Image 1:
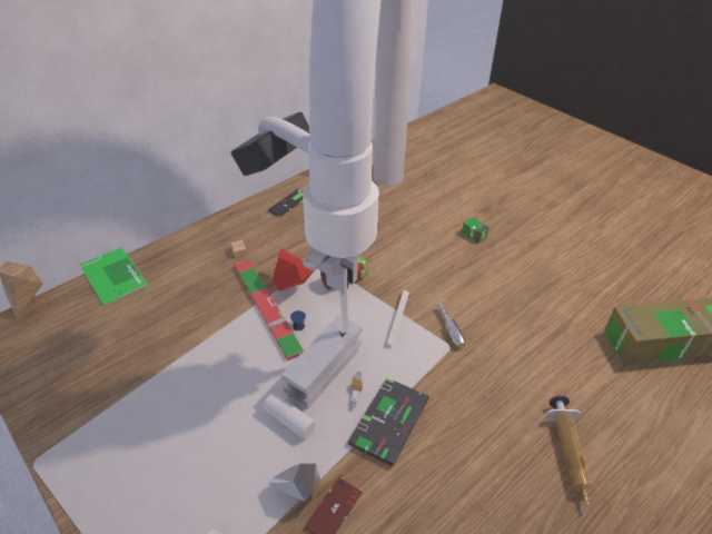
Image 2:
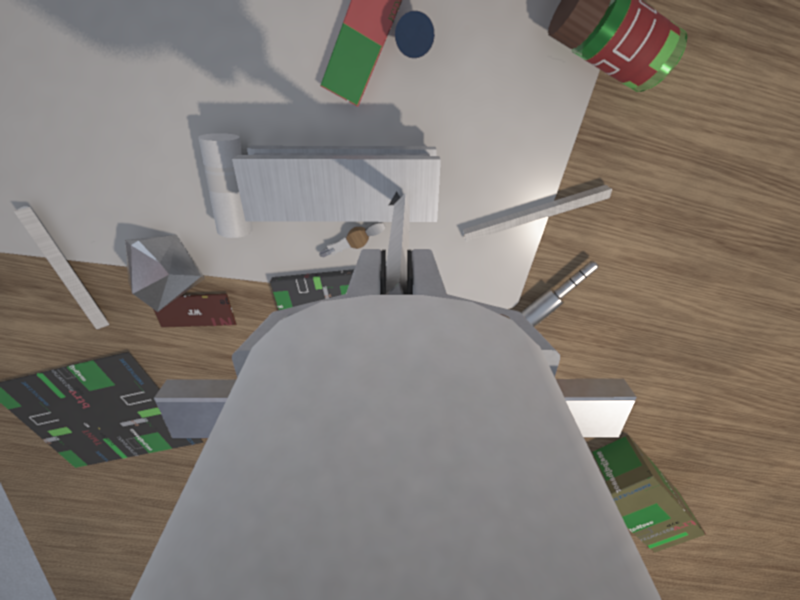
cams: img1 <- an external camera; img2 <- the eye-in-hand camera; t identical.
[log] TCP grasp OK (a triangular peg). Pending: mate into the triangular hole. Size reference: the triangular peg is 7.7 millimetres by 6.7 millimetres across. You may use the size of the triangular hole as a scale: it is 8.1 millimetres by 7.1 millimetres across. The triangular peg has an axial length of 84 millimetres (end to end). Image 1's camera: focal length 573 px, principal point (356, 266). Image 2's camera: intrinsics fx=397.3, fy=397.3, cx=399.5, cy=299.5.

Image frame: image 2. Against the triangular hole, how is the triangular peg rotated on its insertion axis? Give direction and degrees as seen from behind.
Clockwise 13°
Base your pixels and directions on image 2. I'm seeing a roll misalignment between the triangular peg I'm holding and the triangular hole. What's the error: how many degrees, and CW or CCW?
13° CW
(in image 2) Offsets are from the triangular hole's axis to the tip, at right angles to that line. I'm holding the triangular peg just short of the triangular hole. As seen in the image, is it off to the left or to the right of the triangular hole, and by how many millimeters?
To the right, 3.1 mm
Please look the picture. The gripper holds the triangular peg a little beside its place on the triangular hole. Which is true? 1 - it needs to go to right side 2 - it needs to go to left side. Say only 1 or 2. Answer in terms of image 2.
2
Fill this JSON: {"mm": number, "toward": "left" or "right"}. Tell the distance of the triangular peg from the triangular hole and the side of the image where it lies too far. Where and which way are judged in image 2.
{"mm": 3.1, "toward": "right"}
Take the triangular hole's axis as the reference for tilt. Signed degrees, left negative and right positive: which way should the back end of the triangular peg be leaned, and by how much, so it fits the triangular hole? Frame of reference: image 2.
+2°
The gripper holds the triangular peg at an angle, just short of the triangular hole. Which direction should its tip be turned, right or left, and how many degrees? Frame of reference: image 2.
Left, 2 degrees
